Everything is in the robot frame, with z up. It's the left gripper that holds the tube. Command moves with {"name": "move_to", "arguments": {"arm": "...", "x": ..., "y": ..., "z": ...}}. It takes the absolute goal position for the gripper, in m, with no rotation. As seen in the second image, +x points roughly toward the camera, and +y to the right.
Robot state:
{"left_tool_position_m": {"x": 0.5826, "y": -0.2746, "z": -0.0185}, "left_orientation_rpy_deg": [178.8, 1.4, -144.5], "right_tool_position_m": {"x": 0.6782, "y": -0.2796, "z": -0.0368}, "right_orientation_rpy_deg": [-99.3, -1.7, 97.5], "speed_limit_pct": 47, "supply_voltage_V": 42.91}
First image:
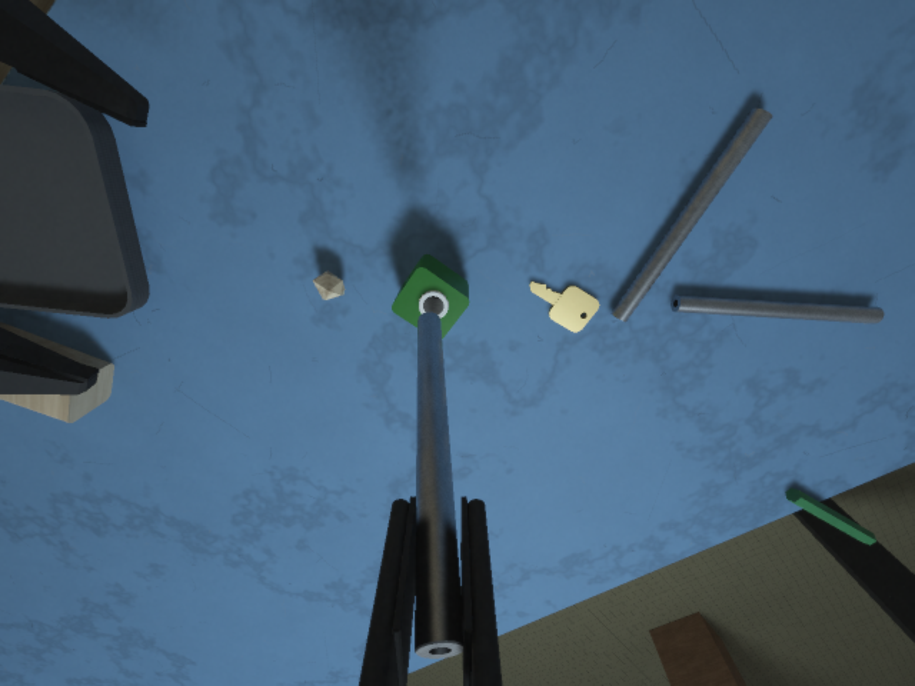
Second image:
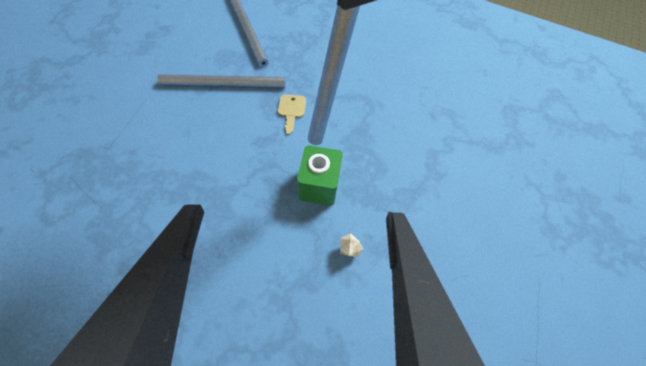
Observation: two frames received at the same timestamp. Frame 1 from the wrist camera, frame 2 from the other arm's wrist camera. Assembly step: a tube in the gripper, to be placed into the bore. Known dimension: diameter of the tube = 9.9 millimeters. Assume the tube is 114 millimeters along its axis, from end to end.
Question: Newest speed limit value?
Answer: 47%
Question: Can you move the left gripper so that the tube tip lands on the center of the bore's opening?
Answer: {"name": "move_to", "arguments": {"arm": "left", "x": 0.5808, "y": -0.2714, "z": -0.0491}}
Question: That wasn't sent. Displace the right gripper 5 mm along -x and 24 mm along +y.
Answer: {"name": "move_to", "arguments": {"arm": "right", "x": 0.6732, "y": -0.2556, "z": -0.0368}}
